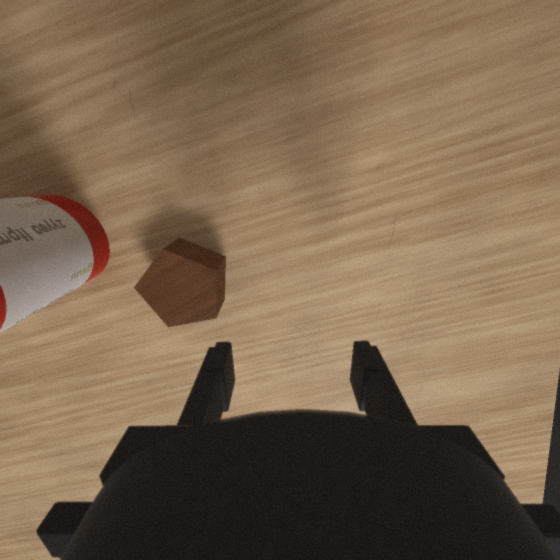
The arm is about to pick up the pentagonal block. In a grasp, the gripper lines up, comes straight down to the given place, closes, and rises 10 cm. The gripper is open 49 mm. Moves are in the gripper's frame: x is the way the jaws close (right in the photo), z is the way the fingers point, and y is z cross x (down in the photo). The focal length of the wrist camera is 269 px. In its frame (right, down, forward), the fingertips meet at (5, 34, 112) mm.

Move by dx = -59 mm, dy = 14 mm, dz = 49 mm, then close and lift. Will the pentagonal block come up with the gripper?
No
